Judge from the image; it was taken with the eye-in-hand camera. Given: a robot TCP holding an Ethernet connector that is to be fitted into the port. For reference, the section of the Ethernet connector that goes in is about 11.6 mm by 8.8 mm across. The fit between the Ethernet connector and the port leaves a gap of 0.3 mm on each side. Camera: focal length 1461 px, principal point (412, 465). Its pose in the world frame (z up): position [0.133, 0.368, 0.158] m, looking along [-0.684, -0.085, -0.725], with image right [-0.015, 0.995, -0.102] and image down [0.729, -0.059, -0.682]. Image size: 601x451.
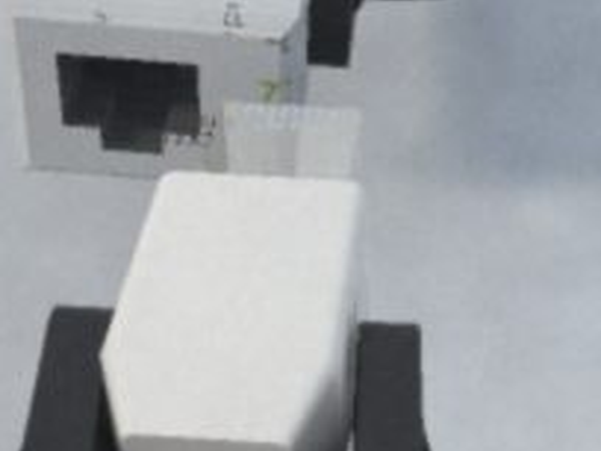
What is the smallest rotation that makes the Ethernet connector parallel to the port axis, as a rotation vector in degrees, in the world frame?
[0, 0, 3]
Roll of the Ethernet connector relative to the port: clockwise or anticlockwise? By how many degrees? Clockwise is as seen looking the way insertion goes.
4° anticlockwise
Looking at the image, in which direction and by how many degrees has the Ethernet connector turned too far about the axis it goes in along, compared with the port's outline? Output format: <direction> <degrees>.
counterclockwise 4
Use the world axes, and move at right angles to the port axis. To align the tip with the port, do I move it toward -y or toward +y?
-y
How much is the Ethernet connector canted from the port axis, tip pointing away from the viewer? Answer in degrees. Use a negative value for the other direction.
-1
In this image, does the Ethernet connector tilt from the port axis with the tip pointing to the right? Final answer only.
yes
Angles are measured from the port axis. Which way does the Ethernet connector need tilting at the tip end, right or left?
Left
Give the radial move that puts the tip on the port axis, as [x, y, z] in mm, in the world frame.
[-0.1, -14.6, 2.1]
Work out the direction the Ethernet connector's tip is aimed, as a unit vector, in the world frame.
[-1.00, 0.06, -0.03]
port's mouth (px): (129, 95)
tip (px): (294, 136)
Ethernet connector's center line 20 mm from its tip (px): (259, 283)
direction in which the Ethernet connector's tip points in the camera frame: [0.07, -0.71, 0.70]
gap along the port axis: 5 mm
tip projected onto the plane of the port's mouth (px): (298, 103)
